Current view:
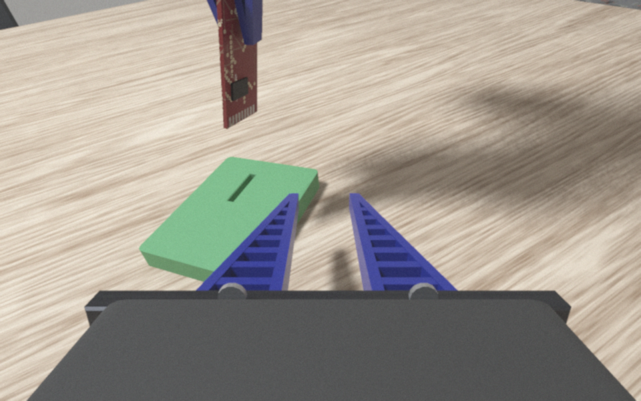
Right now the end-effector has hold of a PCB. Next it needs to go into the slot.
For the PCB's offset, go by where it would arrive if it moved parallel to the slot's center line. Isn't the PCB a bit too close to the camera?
Yes
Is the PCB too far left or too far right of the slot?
right
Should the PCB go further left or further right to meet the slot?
left
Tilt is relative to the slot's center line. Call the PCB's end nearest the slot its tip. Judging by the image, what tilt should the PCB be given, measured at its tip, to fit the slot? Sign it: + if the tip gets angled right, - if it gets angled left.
12°
